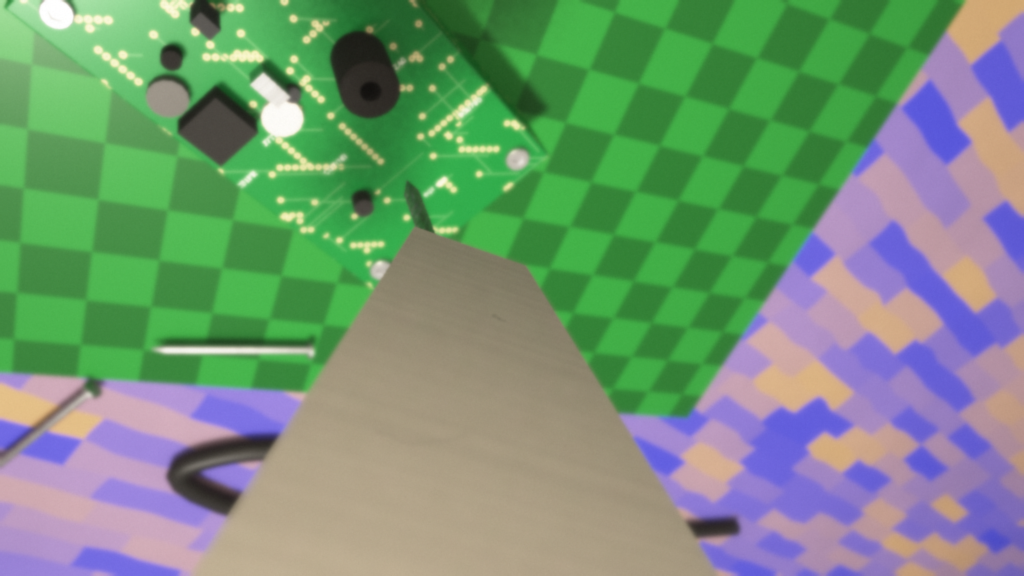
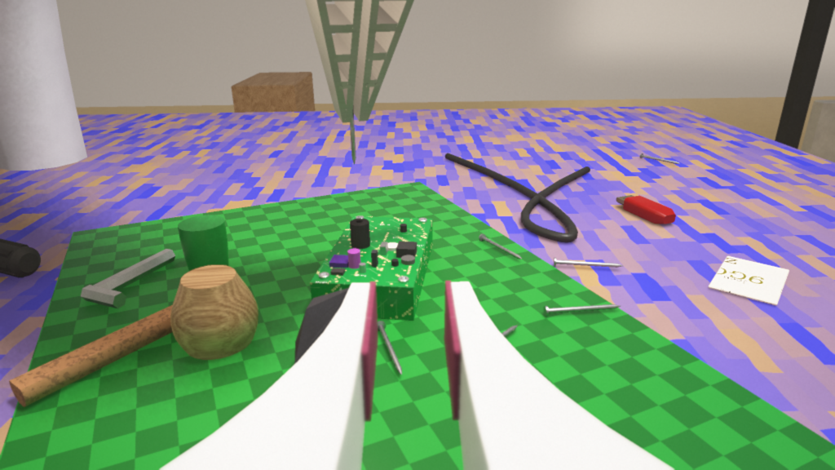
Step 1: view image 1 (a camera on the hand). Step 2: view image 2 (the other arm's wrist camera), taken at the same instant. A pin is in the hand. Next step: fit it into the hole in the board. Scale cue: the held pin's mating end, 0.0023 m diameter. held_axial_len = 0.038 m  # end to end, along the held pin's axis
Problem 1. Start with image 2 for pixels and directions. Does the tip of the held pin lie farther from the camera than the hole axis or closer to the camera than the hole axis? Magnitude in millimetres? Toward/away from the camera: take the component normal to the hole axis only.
closer, 0.2 mm
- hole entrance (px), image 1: x=370, y=91
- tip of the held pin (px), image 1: x=407, y=181
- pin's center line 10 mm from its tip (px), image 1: x=421, y=219
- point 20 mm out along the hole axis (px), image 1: x=390, y=147
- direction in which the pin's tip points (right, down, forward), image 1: [-0.28, -0.62, 0.74]
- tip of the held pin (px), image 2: x=354, y=164
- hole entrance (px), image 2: x=359, y=221
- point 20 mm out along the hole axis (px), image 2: x=357, y=185
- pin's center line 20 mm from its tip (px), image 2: x=352, y=125
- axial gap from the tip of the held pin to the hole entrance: 31.8 mm
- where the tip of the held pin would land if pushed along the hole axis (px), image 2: x=357, y=221
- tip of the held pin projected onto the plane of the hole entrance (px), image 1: x=372, y=86
